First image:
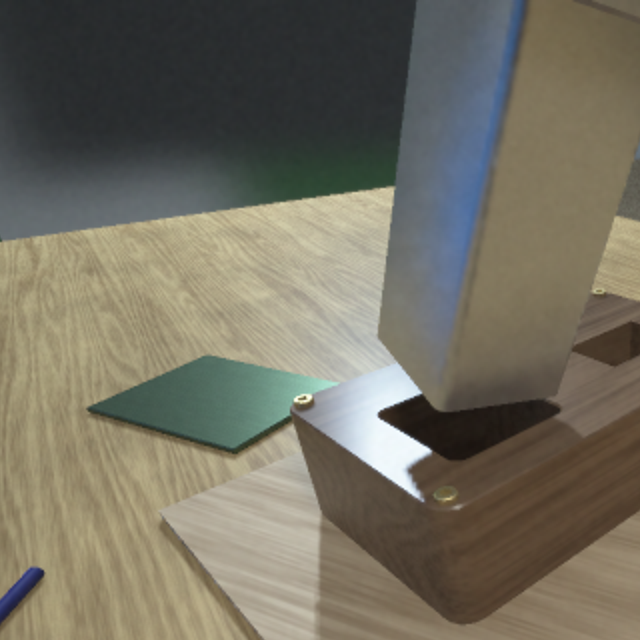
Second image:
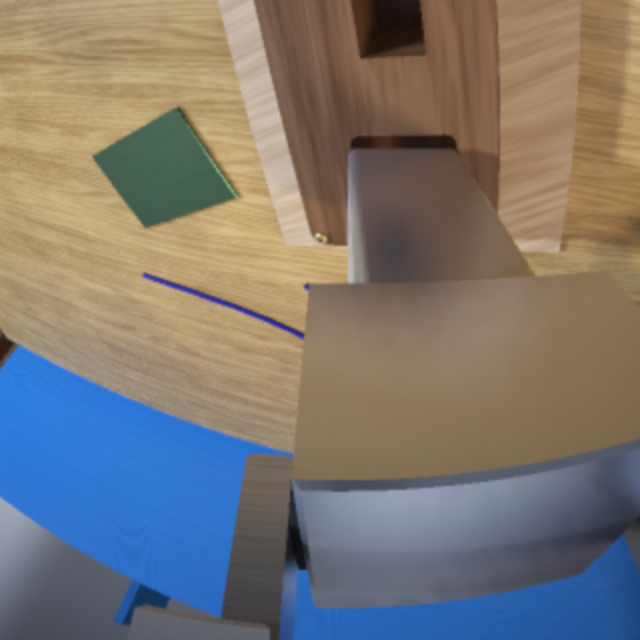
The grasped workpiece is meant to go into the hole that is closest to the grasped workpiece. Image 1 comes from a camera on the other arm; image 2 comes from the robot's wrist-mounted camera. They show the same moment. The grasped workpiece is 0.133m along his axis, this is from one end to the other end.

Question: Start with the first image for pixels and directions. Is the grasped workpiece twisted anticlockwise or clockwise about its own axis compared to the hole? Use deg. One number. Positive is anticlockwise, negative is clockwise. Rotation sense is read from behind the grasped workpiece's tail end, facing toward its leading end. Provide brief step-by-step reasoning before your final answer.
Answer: Across its leading end, its midline runs from (403,370) to (525,358)
Matched to the hole, that would run from (409,376) to (519,353)
So it's rolled about 8° clockwise
Answer: -8
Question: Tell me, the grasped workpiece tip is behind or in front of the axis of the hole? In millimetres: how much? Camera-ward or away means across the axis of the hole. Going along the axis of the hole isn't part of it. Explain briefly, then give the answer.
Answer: The first image: leading end at (468,364), hole at (469,411)
The second image: leading end at (401,199), hole at (407,181)
Let g be the gap along the axis, d the offset away from the first image's camera, and s the offset to the right in the first image
s ≈ 1.4 mm
In the first image it looks 13.7 mm out along the axis: 0.89 g + 0.46 d = 13.7
In the second image it looks -0.5 mm across the axis (right is positive): -0.95 d + 0.33 s = -0.5
Solving: g = 14.9 mm, d = 1.0 mm
Answer: 1.0 mm behind
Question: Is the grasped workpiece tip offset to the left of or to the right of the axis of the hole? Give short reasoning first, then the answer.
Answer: Leading end at (468,364), hole at (469,411)
Gap along the axis ≈ 14.9 mm
Pushed straight in, it lands at (474,408)
Its miss has a component of 4.7 px to the right
Scale that way ≈ 3.3 px/mm
Offset = 4.7 / 3.3 = 1.4 mm
Answer: right
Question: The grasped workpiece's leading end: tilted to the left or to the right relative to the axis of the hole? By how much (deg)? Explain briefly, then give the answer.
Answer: Leading end at (468,364)
50 mm back along its center line: (506,191)
If it were straight, that would be at (444,178)
The difference has a component of 59.2 px to the right
At about 4.04 px/mm, that's 59.2 / 4.04 = 14.7 mm
Its tail end leans asin(14.7 / 50) = 17° that way, so its leading end points to the left
Answer: 17 degrees left
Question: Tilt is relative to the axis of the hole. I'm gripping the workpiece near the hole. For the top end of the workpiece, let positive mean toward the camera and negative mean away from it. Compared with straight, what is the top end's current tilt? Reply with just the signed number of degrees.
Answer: 8
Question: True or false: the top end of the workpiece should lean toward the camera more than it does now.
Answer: False
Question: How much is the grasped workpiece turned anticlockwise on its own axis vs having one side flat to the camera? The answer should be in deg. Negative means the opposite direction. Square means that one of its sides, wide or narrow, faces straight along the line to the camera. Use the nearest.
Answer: 36
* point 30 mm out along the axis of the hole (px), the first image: (457,315)
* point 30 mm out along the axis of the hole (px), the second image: (396,228)
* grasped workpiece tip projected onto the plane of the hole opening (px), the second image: (406,177)
